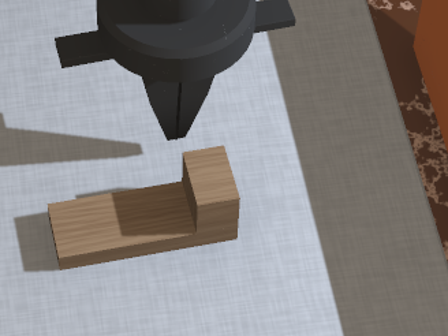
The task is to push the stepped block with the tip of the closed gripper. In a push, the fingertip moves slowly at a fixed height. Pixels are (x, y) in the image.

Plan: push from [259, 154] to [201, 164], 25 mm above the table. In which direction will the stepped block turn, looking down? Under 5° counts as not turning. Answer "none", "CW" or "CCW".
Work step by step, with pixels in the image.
In the image, it goes mostly left.
The center of mass is at [164, 210]. Projected to the push's height, it's at [164, 196].
The push's line passes above the center of mass.
Pushing left, above the center of mass, turns it counterclockwise.
Answer: CCW
